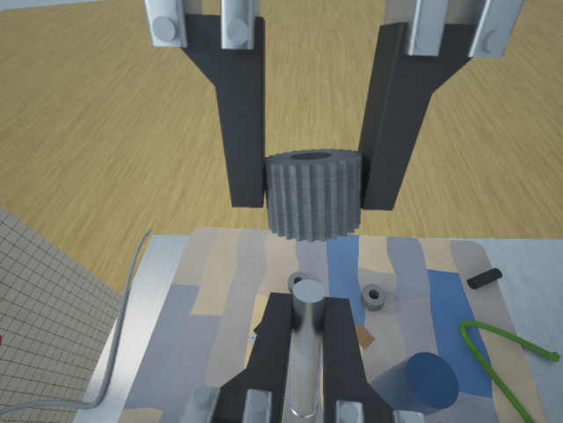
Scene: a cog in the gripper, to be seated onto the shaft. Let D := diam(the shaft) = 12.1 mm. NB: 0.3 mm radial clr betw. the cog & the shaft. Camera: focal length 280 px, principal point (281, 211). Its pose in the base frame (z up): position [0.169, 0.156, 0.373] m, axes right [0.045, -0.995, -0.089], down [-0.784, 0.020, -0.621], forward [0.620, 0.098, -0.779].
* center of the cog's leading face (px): (313, 222)
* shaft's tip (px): (309, 290)
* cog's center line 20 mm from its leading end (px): (311, 161)
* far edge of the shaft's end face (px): (309, 279)
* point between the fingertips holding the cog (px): (310, 196)
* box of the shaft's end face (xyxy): [292, 279, 325, 302]
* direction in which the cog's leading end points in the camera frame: [0.08, 0.94, 0.34]
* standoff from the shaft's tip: 28.1 mm
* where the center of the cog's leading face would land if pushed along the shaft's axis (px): (310, 287)
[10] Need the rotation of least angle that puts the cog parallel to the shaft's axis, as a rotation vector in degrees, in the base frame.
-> [4, -7, -2]
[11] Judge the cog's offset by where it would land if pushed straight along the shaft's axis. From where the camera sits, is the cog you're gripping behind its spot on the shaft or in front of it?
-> Behind
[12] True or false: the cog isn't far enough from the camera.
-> False
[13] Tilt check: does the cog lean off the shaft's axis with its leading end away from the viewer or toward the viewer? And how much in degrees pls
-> toward, 6.6 degrees
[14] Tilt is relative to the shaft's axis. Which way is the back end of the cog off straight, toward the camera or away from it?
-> Away from the camera, by 6.6°.
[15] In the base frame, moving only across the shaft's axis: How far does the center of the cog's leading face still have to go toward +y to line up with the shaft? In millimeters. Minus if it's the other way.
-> 0.3
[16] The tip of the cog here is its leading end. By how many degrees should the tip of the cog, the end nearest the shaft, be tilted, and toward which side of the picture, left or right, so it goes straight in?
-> 4.9° to the left
